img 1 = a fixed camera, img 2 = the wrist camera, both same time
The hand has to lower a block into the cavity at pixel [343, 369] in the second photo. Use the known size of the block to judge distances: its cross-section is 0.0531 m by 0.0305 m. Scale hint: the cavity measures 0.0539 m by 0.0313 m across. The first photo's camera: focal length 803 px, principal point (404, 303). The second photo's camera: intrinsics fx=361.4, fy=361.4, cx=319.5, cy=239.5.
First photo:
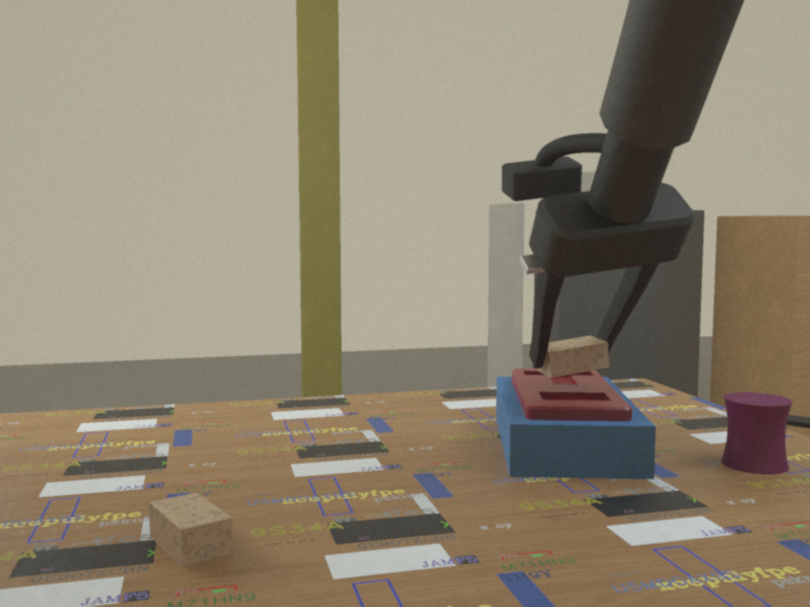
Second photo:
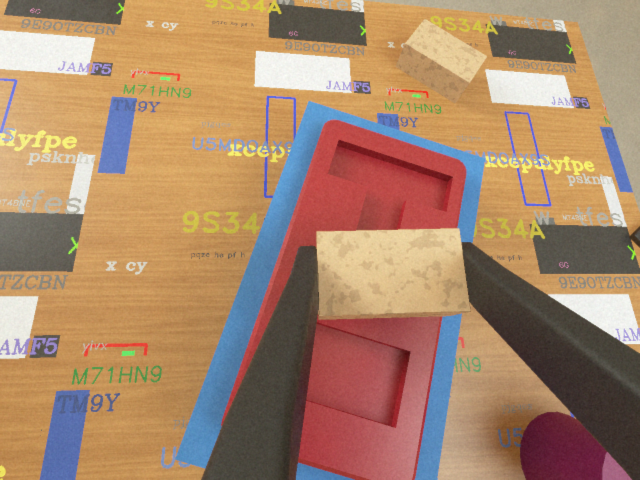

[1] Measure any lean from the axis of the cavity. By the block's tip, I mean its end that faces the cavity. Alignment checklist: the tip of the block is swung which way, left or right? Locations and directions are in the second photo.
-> right
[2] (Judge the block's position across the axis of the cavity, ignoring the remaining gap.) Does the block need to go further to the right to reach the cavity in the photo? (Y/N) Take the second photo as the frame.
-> N
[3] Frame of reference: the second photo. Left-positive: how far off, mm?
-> -14 mm
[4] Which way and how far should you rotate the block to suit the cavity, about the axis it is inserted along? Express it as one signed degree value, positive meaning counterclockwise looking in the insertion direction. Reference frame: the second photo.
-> -17.9°
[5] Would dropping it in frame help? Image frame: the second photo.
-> Yes
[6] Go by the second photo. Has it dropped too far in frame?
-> No
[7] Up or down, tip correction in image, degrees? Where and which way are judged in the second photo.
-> Down 2.5°
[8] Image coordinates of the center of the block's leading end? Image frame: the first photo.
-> (572, 368)
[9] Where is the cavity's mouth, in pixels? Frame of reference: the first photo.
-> (574, 396)
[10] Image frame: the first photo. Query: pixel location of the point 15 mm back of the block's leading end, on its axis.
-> (570, 351)
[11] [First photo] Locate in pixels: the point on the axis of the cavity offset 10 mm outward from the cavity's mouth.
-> (574, 383)
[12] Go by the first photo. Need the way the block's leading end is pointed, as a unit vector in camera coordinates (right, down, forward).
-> [0.10, 0.98, 0.17]
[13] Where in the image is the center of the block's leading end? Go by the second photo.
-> (381, 280)
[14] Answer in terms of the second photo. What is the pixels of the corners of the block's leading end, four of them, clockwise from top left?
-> (316, 246), (440, 243), (449, 316), (318, 319)
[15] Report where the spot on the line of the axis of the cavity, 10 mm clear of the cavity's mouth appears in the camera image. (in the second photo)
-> (347, 370)
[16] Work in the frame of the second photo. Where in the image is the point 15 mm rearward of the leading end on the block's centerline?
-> (387, 273)
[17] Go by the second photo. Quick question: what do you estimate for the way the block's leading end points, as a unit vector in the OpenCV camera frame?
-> [-0.01, 0.27, 0.96]
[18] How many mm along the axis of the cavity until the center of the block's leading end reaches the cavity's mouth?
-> 15 mm
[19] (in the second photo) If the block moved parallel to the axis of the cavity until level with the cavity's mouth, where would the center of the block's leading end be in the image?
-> (371, 287)
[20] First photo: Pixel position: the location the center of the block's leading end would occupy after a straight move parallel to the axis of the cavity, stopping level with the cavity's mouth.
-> (571, 386)
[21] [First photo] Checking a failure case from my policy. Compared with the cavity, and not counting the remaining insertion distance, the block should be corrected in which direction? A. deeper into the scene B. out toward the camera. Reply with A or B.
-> B
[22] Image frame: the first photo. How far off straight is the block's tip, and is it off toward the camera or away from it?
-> 5.1°, away from the camera
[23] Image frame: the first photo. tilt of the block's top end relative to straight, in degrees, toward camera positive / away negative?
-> +5.1°
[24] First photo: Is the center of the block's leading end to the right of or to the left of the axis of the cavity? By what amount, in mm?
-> 2 mm left
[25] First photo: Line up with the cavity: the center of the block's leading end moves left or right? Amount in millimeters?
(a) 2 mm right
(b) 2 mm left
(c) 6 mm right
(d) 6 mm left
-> a
